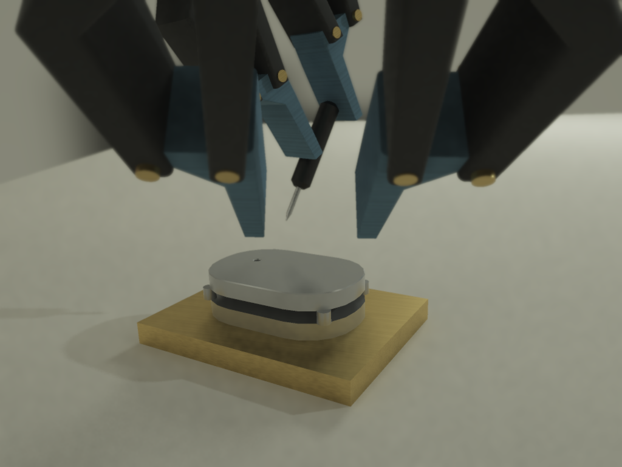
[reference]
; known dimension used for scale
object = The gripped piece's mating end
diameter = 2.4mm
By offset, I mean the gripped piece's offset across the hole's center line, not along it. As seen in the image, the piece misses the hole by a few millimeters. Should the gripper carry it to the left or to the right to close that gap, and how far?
To the left, 13.0 mm
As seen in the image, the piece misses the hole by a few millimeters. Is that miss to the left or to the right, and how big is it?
To the right, 13.0 mm
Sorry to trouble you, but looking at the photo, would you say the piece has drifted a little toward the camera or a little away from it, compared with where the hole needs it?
away
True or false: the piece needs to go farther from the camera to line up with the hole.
False
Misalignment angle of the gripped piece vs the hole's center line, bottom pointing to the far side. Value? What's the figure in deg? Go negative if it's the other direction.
-19
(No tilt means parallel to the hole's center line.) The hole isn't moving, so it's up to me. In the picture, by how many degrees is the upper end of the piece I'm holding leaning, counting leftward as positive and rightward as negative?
-24°
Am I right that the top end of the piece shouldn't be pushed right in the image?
Yes
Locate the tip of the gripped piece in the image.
[286, 220]
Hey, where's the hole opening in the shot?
[257, 259]
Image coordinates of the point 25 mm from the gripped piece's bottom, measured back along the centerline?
[306, 168]
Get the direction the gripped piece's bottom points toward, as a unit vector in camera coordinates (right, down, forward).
[-0.35, 0.93, -0.09]
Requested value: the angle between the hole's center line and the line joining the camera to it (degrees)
72
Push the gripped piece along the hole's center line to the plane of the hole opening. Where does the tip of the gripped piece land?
[287, 244]
